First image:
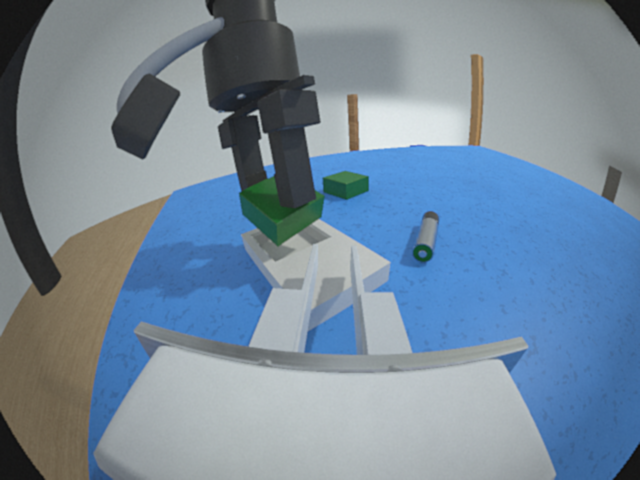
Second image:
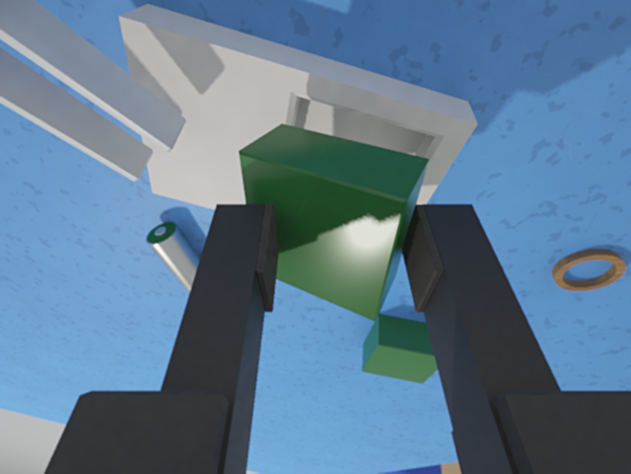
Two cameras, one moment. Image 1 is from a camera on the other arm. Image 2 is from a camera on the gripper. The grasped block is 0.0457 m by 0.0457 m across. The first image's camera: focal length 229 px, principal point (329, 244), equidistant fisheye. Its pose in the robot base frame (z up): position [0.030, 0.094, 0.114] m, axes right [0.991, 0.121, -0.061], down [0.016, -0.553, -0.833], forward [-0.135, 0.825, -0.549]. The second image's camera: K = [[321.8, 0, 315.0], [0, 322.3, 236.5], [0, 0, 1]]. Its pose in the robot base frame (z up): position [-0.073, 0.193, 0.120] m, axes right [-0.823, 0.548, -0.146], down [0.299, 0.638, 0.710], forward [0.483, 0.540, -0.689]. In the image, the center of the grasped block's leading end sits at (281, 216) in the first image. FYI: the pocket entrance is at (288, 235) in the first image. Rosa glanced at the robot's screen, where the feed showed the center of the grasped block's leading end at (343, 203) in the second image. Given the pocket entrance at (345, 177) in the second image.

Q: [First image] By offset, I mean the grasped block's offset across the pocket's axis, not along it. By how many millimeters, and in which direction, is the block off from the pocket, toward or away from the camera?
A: 1.1 mm toward the camera
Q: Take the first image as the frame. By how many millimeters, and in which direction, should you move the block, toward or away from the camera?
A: 1.1 mm away from the camera
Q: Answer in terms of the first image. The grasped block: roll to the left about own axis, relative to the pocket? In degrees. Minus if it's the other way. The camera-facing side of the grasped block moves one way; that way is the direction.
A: -13
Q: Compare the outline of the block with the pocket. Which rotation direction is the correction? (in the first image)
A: Clockwise
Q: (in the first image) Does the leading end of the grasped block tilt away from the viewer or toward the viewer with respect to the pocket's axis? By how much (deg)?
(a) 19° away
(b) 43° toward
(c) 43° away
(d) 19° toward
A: a
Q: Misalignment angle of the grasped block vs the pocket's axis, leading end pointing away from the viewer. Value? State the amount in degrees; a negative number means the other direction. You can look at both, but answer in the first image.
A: 19
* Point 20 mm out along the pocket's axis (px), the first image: (284, 214)
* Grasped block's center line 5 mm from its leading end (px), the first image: (281, 211)
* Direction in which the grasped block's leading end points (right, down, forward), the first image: [-0.13, 0.64, 0.76]
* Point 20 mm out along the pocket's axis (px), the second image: (340, 211)
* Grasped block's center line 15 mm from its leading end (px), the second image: (323, 228)
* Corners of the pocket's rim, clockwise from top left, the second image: (295, 98), (435, 139), (382, 235), (276, 206)
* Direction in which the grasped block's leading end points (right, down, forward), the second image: [0.46, -0.57, 0.68]
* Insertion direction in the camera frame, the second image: [0.15, -0.71, 0.69]
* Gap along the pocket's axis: 19.5 mm
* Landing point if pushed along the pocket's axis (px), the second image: (348, 170)
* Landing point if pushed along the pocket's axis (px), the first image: (285, 236)
